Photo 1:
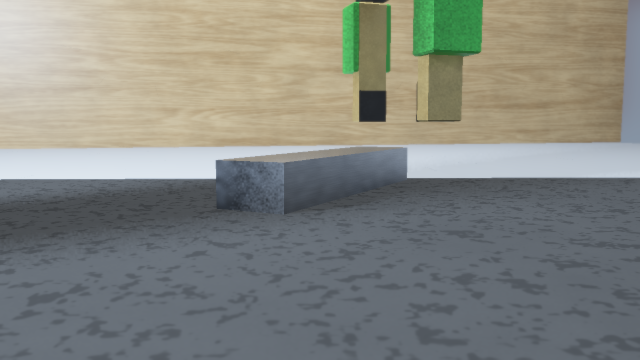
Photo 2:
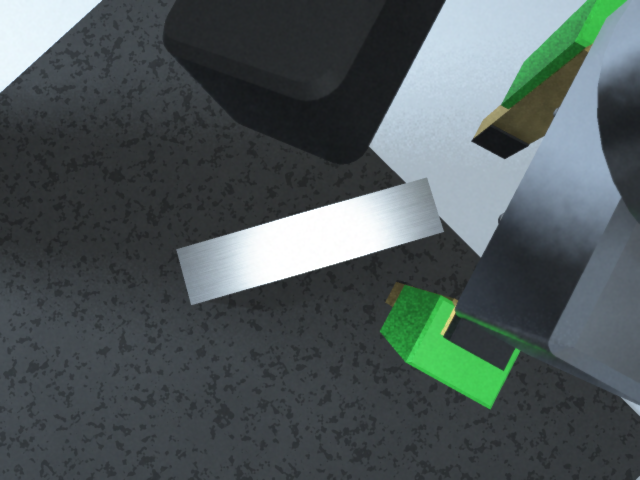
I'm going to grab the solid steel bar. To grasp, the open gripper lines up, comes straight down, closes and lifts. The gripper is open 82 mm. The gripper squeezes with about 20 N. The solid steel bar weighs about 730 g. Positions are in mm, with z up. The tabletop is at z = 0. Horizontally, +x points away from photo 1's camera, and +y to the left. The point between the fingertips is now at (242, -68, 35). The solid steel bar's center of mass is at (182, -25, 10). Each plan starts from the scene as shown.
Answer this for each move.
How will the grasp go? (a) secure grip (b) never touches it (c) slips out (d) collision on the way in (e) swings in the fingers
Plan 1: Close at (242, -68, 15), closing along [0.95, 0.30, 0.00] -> c
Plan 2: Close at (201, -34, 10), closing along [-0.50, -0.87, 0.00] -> a
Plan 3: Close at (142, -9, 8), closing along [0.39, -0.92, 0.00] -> e
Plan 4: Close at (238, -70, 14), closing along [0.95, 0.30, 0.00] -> c
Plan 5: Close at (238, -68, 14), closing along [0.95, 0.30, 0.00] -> c
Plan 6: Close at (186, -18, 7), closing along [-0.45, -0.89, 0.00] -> a
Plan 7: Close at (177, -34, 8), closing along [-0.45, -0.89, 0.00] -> a
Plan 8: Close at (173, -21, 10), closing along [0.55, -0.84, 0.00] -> d
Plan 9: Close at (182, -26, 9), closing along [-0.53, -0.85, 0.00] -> a
